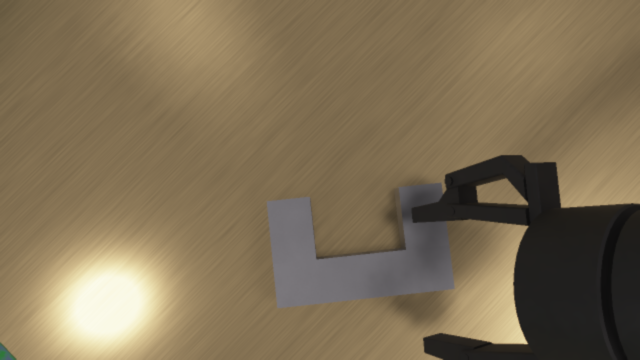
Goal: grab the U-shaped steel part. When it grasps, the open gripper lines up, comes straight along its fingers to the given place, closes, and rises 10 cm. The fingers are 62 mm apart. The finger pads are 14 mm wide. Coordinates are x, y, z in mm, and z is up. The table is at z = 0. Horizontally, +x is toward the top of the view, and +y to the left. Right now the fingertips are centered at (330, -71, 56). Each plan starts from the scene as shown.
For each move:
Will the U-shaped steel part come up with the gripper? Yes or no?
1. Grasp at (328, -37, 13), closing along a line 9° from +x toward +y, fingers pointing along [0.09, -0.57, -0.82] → Yes
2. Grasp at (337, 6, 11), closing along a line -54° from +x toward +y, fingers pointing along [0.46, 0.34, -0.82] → No
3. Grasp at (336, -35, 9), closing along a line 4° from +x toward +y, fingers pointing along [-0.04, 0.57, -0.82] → Yes
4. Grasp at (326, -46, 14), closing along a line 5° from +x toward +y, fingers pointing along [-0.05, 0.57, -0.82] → Yes
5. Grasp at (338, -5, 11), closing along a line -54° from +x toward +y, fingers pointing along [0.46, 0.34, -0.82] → No
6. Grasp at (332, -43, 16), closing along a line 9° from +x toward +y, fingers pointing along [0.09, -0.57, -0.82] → Yes
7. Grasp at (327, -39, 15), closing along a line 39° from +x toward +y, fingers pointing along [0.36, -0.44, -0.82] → No
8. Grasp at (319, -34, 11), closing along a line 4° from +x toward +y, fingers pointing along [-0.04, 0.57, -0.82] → Yes
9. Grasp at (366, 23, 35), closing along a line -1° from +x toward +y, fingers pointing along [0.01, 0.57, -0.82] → No
